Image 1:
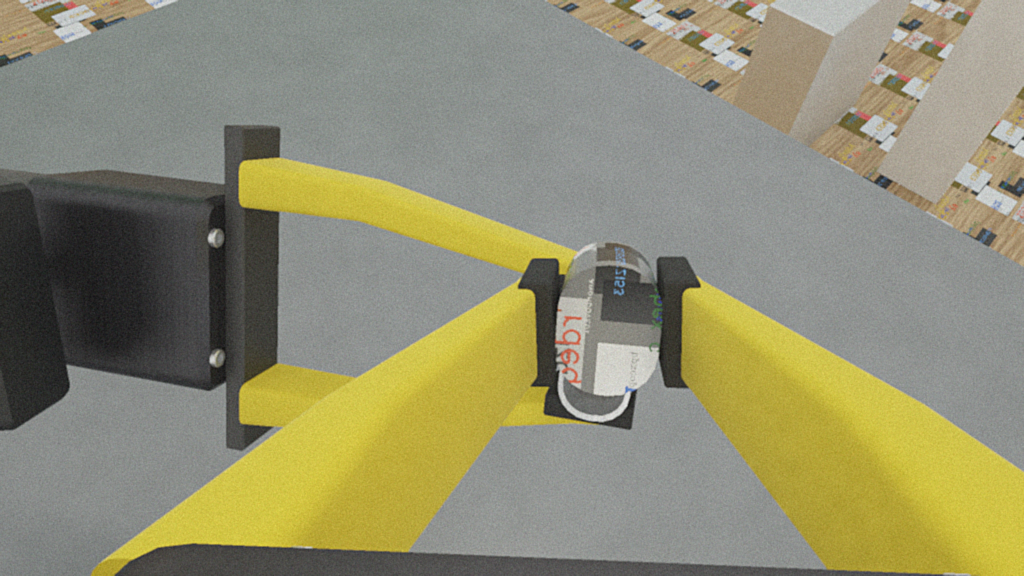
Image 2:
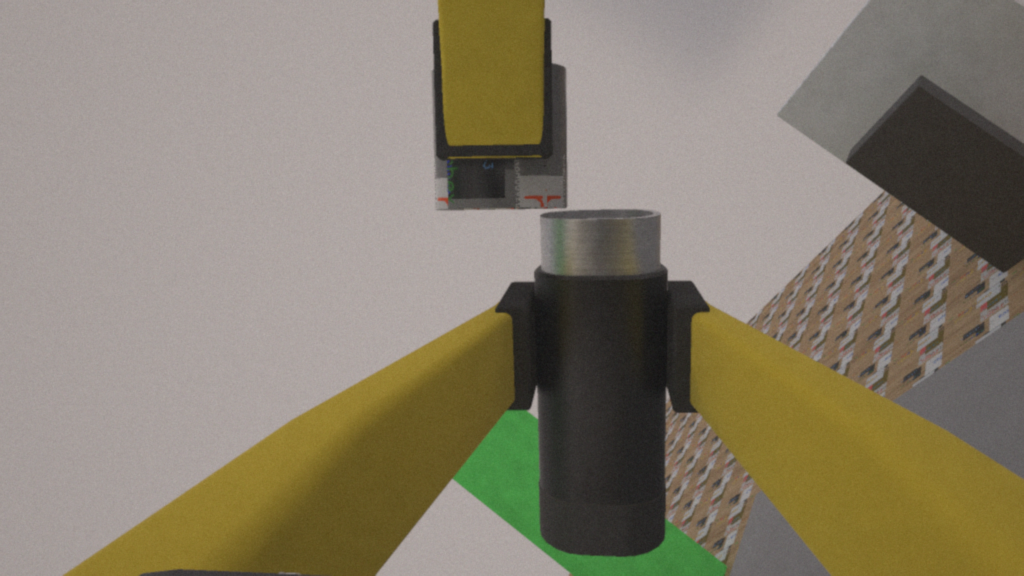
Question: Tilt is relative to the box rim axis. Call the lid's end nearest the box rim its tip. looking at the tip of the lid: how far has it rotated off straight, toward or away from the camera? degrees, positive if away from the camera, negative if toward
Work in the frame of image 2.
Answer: -5.9°
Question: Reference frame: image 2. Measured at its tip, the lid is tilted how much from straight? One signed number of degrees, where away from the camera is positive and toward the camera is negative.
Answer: -5.9°
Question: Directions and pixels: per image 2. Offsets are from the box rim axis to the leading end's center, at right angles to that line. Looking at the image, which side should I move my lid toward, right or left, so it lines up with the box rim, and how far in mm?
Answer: Right, 18.8 mm
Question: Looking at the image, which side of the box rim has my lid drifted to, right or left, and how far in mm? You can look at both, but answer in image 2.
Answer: Left, 18.8 mm
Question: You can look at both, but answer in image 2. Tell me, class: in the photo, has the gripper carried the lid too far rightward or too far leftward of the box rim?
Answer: It has carried it too far leftward.
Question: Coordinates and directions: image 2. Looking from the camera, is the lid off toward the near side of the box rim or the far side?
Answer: Far side
